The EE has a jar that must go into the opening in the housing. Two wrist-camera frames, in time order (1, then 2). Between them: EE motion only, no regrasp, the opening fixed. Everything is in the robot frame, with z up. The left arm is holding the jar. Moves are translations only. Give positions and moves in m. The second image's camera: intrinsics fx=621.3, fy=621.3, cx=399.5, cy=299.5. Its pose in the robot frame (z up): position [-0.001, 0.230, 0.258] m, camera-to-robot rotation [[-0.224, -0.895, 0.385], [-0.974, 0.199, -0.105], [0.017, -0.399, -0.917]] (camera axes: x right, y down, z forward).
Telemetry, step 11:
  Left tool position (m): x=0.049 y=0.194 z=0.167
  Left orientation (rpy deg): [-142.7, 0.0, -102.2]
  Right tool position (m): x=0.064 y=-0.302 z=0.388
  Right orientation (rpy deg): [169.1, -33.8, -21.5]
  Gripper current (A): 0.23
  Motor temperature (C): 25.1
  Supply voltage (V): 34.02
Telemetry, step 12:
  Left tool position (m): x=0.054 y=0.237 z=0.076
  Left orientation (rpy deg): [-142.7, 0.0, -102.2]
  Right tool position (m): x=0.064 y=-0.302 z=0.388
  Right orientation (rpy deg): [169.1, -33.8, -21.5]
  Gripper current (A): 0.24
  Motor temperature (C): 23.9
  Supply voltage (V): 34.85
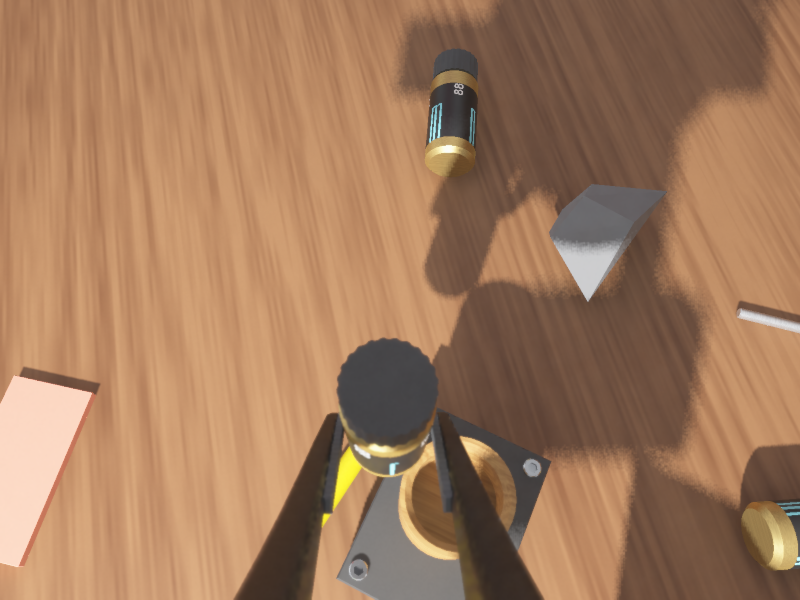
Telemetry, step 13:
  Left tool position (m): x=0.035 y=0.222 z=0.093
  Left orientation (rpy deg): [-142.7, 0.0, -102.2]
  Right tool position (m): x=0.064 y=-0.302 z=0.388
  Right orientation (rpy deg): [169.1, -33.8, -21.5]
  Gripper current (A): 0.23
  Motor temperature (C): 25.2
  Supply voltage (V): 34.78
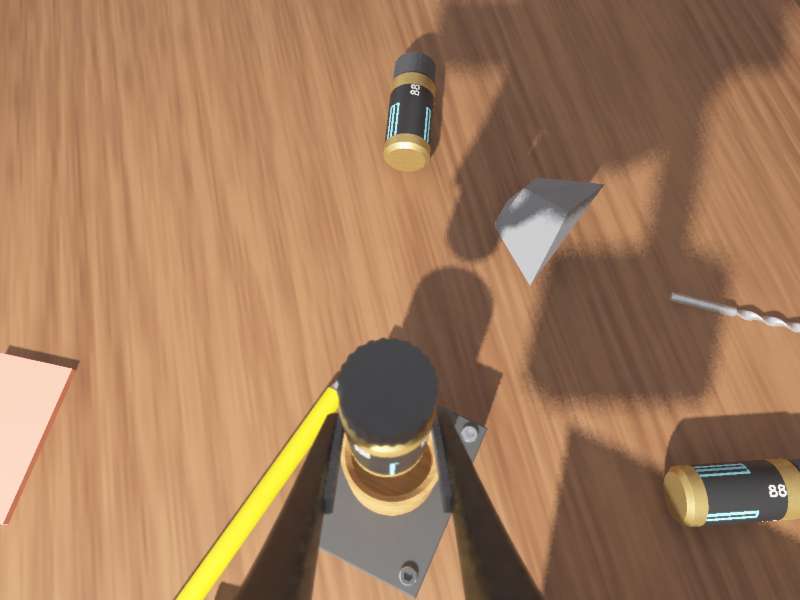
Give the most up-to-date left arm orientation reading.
[-142.7, 0.0, -102.2]

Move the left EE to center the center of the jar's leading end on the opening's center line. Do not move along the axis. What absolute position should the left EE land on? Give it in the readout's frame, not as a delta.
x=0.034 y=0.221 z=0.093

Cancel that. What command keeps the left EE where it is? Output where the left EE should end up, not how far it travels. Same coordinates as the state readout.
x=0.035 y=0.222 z=0.093
